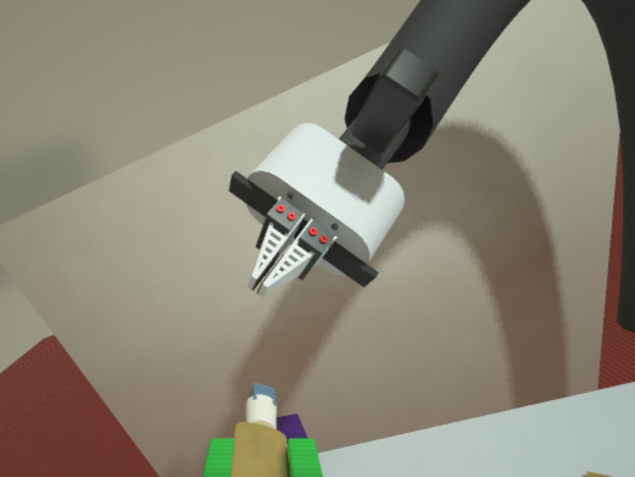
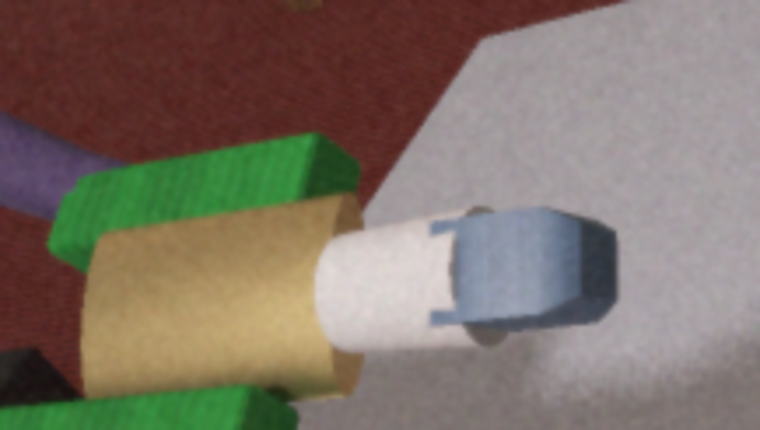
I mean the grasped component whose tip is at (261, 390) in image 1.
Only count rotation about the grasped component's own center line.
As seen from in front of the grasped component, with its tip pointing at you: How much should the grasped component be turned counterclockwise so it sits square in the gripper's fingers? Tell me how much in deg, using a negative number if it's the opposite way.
-18
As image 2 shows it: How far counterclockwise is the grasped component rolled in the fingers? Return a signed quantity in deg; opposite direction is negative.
18
